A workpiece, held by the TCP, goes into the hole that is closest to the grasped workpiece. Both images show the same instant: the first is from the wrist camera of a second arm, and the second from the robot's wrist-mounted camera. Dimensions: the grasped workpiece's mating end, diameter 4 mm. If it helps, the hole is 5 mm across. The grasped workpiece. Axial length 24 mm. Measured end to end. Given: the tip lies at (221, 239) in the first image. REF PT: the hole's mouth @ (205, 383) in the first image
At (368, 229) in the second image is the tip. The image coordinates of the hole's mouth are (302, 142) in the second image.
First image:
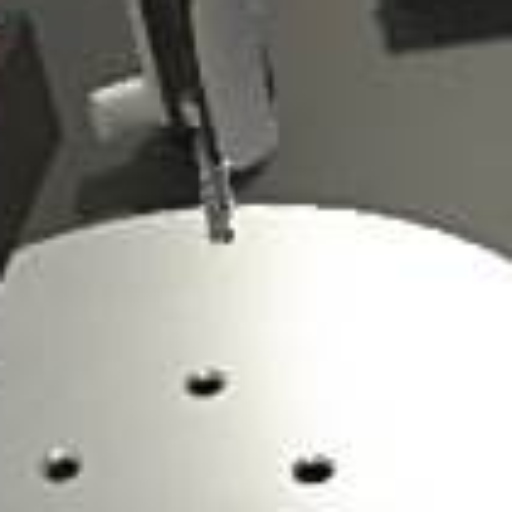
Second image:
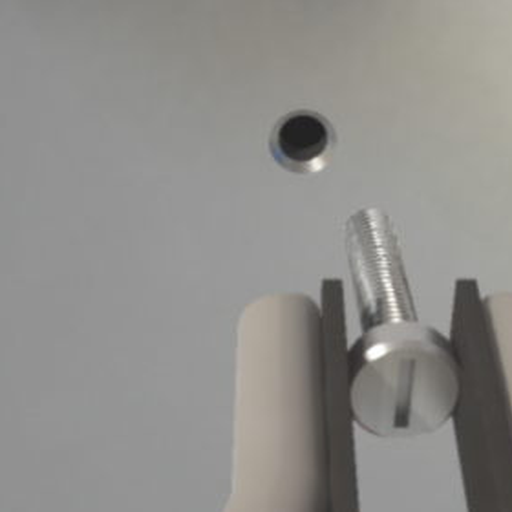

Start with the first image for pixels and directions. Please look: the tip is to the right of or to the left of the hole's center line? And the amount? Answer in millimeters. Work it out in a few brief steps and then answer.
Tip at (221, 239), hole at (205, 383)
Gap along the axis ≈ 26.7 mm
Pushed straight in, it lands at (244, 384)
Its miss has a component of 38.9 px right
Scale that way ≈ 6.58 px/mm
Offset = 38.9 / 6.58 = 5.9 mm
Answer: Right, 5.9 mm
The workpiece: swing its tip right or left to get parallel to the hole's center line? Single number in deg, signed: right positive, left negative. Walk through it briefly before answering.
Tip at (221, 239)
10 mm back along its center line: (215, 180)
If it were straight, that would be at (212, 180)
The difference has a component of 2.7 px right
At about 7.2 px/mm, that's 2.7 / 7.2 = 0.4 mm
Its back end leans asin(0.4 / 10) = 2° that way, so its tip points left
Answer: 2
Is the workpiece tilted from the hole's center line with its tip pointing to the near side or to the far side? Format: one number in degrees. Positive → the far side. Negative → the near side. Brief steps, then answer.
If it were straight, the workpiece would be seen about 55° from end-on
It's seen about 54° from end-on
Its back end leans 55 - 54 = 1° to the near side, so its tip points to the far side
Answer: 1
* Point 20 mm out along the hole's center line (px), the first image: (185, 276)
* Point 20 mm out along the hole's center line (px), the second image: (307, 236)
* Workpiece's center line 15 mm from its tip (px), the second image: (389, 325)
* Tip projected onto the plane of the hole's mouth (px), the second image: (351, 102)
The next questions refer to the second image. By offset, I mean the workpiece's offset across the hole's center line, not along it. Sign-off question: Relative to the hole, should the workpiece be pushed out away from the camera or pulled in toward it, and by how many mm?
Out away from the camera, 3.6 mm
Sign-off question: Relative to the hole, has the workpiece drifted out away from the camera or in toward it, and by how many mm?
In toward the camera, 3.6 mm
